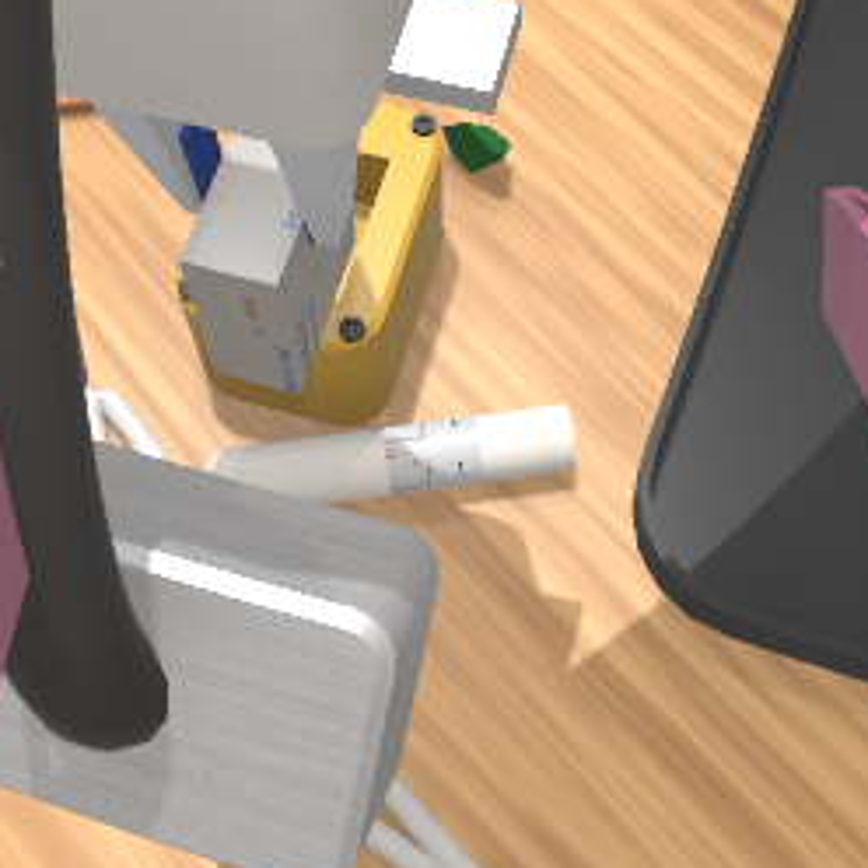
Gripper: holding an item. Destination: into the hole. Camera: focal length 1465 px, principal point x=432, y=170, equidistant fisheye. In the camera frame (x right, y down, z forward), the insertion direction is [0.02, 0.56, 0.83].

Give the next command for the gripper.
Move the item 11.4 mm right and 22.7 mm away from the camera. Then slide it straight in.

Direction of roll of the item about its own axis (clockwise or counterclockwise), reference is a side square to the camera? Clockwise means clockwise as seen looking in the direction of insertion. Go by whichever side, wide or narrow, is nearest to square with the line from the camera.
Clockwise

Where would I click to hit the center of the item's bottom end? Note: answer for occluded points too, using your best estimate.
x=286, y=304

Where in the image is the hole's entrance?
x=324, y=218

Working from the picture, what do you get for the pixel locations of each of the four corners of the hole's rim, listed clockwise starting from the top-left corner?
x=311, y=140, x=390, y=158, x=339, y=301, x=255, y=280

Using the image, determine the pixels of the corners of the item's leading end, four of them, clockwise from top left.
x=274, y=220, x=356, y=240, x=300, y=394, x=214, y=371

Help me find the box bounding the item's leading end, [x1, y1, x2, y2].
[214, 220, 356, 394]

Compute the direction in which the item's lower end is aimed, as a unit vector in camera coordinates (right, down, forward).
[0.01, 0.55, 0.83]

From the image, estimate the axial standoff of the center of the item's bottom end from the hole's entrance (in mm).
5.0

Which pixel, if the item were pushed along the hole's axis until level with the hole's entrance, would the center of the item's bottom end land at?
x=289, y=315

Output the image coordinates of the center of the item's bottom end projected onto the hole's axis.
x=322, y=206

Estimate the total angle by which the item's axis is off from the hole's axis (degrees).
1
